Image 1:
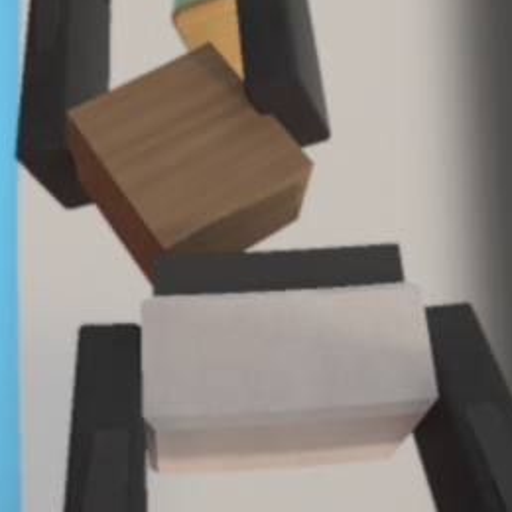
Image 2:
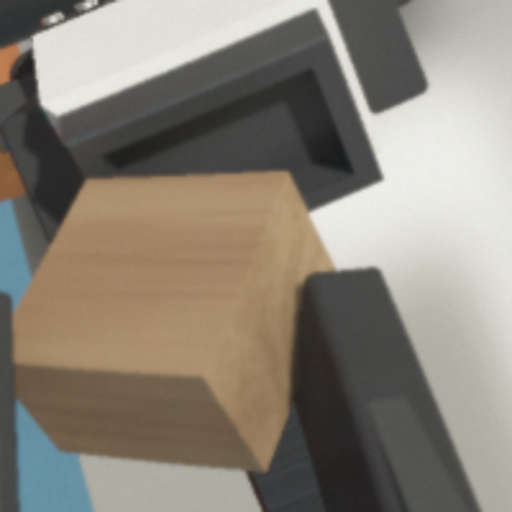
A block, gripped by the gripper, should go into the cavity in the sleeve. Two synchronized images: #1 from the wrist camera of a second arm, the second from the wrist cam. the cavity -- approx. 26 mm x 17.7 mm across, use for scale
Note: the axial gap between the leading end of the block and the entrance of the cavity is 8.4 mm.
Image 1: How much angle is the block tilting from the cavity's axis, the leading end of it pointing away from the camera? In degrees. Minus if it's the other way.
+4

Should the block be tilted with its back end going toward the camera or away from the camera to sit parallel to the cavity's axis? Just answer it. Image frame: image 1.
away

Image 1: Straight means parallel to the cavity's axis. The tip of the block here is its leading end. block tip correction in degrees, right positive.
-31

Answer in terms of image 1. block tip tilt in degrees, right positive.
31

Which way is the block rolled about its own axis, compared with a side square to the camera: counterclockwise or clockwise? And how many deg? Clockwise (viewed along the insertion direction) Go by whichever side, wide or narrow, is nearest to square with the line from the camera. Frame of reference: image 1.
counterclockwise, 20°

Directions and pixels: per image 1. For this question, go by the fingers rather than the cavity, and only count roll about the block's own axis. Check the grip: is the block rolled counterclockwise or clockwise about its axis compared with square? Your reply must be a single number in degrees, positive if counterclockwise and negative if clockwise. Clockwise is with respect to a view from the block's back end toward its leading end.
+29

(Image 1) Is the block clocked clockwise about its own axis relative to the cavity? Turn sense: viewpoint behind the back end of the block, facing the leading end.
no
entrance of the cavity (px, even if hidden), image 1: [269, 285]
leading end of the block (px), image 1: [236, 233]
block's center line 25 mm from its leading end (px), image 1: [144, 113]
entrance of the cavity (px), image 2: [231, 166]
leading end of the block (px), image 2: [212, 227]
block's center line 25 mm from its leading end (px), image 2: [129, 407]
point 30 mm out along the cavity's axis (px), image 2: [288, 346]
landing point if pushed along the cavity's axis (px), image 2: [199, 181]
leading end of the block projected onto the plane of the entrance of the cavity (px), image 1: [240, 286]

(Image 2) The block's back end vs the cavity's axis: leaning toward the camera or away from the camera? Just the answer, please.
away

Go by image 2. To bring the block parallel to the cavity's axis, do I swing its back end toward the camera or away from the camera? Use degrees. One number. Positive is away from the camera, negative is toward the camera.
-5

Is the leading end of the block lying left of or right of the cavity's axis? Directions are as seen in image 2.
left

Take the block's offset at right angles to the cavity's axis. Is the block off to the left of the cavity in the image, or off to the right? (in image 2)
It's off to the left.
